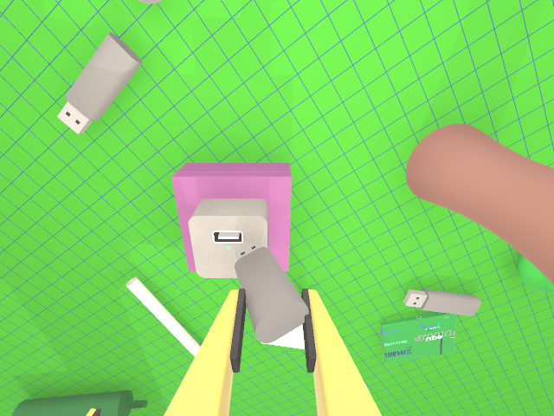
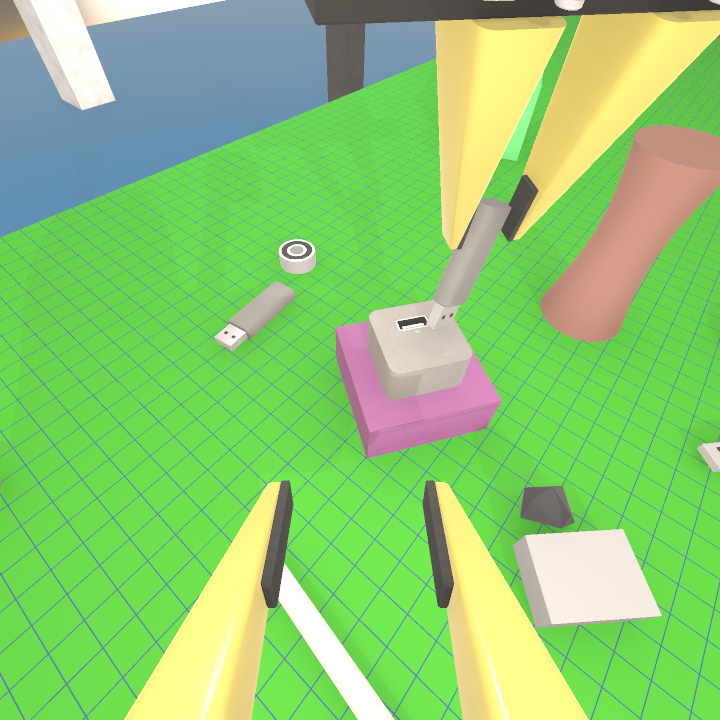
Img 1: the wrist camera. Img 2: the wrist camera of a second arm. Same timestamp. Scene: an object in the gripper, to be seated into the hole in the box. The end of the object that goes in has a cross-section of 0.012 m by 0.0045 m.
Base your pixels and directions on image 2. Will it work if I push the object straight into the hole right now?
No. Swing the object's back end 9° to the left and 17° toward the viewer, pivoting on its leading end. Roll it 23° clockwise, as seen from its back end. Shift the object 10.7 mm to the left. Then push it straight in.

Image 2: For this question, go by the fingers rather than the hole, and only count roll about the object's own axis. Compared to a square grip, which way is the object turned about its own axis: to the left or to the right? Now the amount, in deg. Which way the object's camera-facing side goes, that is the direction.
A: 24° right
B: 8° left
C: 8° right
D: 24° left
A

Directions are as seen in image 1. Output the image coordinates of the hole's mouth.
(227, 237)

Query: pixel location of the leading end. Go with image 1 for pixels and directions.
(247, 249)

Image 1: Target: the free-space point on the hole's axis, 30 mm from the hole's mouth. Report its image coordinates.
(214, 281)

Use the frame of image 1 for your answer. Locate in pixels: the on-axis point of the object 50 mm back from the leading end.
(280, 319)

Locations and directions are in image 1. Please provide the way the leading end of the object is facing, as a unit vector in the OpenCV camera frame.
[-0.29, -0.26, 0.92]

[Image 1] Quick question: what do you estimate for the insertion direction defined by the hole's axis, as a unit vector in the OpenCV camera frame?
[0.00, -0.44, 0.90]

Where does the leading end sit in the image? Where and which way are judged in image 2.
(438, 324)

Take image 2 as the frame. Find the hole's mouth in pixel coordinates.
(412, 323)

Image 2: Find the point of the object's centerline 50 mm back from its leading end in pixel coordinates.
(492, 206)

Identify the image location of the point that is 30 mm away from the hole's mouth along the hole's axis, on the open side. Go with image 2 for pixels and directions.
(423, 267)

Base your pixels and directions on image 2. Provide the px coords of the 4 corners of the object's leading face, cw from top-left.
(425, 324), (443, 319), (450, 324), (433, 330)

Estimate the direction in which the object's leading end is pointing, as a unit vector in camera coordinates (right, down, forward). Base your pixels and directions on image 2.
[-0.26, 0.77, 0.59]

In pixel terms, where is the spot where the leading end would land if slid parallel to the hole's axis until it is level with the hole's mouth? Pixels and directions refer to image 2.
(437, 328)

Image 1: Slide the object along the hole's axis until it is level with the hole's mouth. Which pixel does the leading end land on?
(248, 246)
